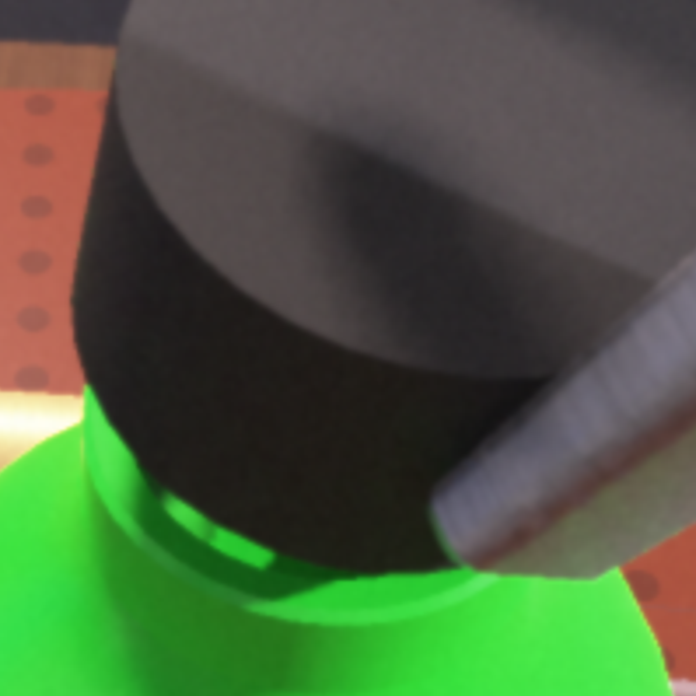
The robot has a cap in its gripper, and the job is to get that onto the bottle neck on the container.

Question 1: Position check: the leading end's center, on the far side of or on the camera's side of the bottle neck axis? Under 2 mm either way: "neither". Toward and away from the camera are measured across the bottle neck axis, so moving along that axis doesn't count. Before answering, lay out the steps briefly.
Leading end at (355, 327), bottle neck at (324, 417)
Gap along the axis ≈ 10.0 mm
Pushed straight on, it lands at (338, 415)
Its miss has a component of 4.9 px away from the camera
Scale that way ≈ 9.9 px/mm
Offset = 4.9 / 9.9 = 0.5 mm
=> neither
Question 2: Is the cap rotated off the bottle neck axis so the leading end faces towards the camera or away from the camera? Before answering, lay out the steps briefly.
Leading end at (355, 327)
20 mm back along its center line: (431, 141)
If it were straight, that would be at (394, 118)
The difference has a component of 14.5 px towards the camera
At about 10.51 px/mm, that's 14.5 / 10.51 = 1.4 mm
Its top leans asin(1.4 / 20) = 4° that way, so its leading end points away from the camera
=> Away
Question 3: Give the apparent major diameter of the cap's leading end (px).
578 px
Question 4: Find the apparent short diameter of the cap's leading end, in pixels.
447 px
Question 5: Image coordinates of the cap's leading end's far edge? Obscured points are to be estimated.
(395, 122)
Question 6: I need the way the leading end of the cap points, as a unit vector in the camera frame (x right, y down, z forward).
[-0.09, 0.50, 0.86]
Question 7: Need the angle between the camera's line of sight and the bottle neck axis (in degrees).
40°
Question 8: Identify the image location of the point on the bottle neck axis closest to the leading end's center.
(339, 330)
